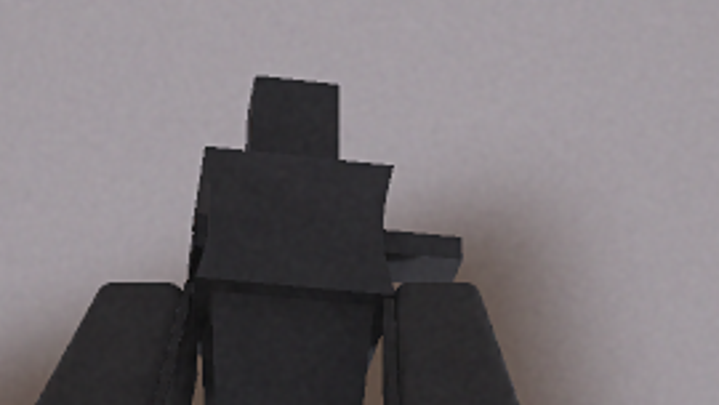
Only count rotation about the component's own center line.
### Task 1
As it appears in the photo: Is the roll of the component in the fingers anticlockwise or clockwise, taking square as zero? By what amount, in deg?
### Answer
clockwise, 10 degrees
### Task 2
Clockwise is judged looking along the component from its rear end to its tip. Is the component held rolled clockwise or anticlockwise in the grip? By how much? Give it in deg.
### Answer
clockwise, 10 degrees
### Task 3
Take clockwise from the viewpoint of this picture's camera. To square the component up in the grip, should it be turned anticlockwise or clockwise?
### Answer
anticlockwise
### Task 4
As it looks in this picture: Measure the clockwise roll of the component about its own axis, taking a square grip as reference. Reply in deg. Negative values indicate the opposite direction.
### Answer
10
